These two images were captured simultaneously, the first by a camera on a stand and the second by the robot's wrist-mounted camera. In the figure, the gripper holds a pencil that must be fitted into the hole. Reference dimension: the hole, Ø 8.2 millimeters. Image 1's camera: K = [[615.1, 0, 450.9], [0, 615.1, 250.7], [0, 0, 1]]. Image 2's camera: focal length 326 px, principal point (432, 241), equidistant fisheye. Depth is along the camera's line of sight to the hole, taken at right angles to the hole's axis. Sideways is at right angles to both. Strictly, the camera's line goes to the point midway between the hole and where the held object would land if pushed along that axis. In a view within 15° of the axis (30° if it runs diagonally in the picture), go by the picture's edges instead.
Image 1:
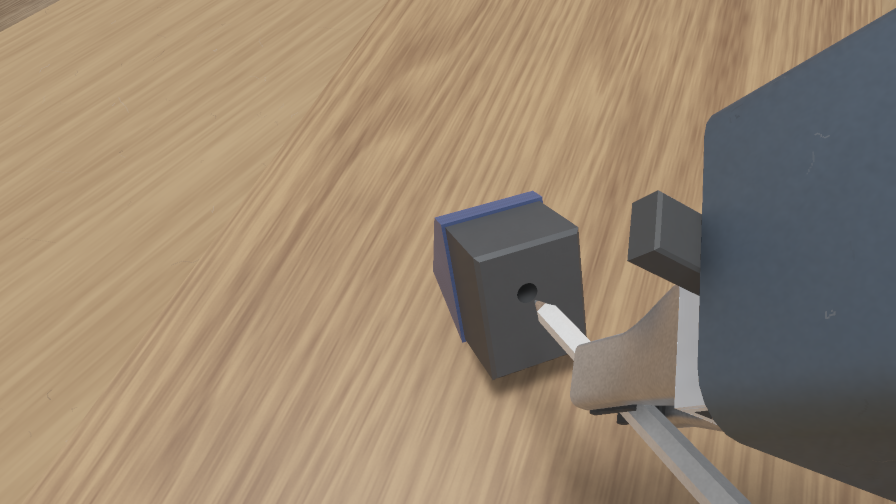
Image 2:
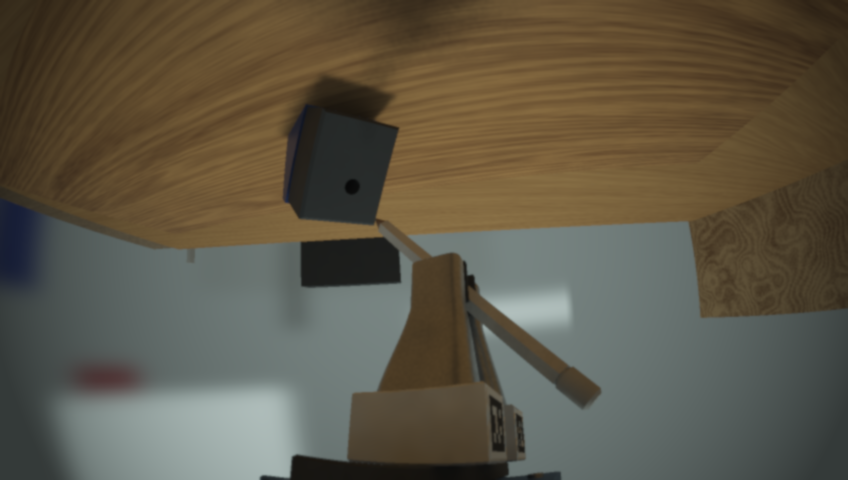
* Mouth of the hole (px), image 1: (527, 293)
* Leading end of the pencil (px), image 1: (535, 301)
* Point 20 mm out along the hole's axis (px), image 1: (551, 317)
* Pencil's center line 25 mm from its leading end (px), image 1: (567, 334)
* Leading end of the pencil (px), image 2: (375, 219)
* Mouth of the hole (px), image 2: (352, 186)
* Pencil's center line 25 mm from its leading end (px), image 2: (403, 243)
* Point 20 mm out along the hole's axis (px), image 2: (367, 197)
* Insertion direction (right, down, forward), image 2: [-0.55, -0.38, 0.74]
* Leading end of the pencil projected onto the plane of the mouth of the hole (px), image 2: (358, 205)
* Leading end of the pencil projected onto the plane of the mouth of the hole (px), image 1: (510, 275)
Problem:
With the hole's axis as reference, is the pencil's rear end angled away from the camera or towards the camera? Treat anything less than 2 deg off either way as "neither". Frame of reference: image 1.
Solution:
Towards
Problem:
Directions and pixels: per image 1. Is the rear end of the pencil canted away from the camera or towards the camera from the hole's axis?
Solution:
Towards
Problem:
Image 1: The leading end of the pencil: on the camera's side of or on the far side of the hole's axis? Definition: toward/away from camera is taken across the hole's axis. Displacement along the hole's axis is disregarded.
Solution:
Camera's side
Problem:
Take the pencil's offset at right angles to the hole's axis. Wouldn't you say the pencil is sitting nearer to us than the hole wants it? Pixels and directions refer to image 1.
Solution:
Yes
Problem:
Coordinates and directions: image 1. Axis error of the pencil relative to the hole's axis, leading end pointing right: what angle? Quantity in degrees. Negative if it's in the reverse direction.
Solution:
1
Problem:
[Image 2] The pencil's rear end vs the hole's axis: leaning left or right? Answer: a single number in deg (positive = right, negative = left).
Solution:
2
